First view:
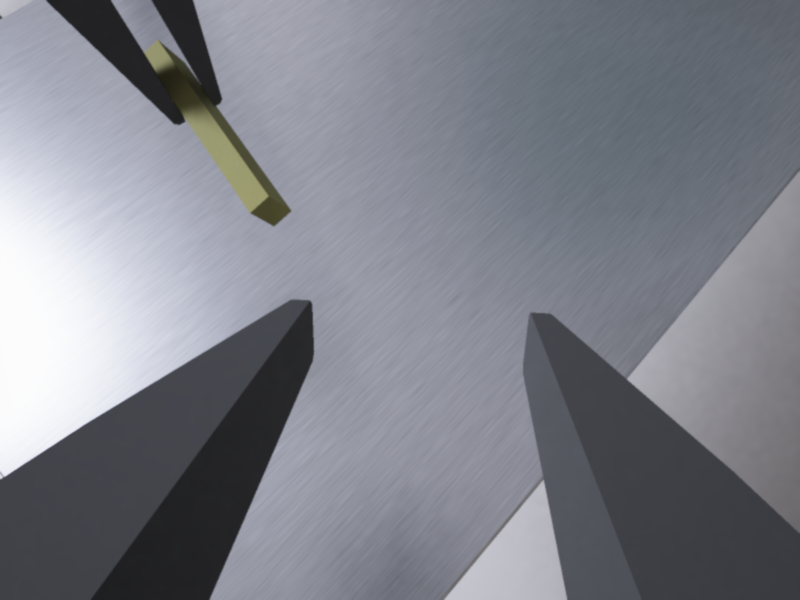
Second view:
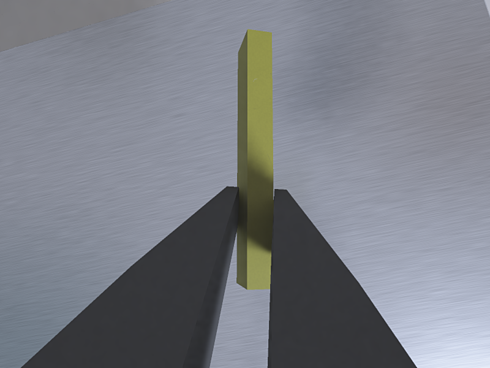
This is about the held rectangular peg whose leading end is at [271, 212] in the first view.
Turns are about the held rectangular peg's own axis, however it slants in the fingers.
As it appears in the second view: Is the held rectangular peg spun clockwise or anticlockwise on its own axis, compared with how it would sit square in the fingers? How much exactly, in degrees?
16.8° clockwise

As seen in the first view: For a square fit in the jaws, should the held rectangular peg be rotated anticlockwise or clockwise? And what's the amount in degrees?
16.8° clockwise

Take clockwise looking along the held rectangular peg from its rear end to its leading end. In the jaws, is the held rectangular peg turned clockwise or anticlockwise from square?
clockwise

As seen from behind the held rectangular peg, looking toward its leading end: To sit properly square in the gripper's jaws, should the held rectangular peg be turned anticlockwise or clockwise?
anticlockwise
